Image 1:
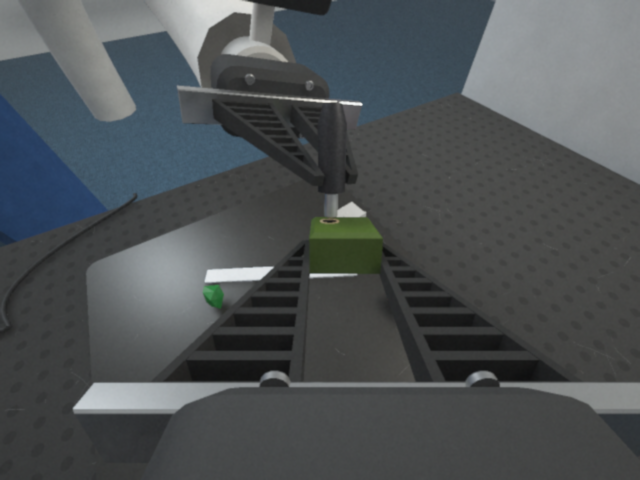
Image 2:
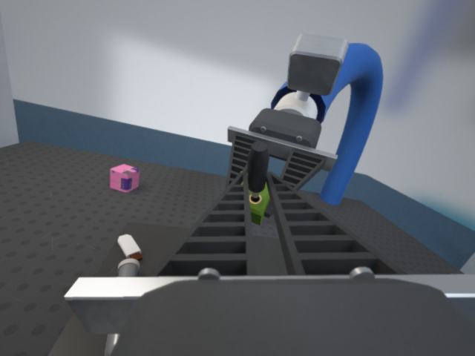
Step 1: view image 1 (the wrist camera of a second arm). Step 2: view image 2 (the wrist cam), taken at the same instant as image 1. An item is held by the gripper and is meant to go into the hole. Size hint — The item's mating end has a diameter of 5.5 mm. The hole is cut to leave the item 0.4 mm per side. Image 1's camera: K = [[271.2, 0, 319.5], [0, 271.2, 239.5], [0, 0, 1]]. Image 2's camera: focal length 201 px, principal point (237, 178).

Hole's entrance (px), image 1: (329, 221)
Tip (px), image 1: (331, 217)
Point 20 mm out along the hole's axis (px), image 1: (330, 173)
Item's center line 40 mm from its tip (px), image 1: (332, 114)
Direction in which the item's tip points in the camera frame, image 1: [0.00, 0.95, 0.31]
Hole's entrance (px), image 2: (255, 198)
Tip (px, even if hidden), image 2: (255, 195)
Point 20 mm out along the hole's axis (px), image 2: (256, 180)
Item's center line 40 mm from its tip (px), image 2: (259, 151)
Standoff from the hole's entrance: 1.9 mm
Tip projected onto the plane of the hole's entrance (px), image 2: (255, 196)
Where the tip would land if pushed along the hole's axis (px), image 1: (331, 221)

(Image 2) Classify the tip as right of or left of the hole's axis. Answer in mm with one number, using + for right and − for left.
-0.2
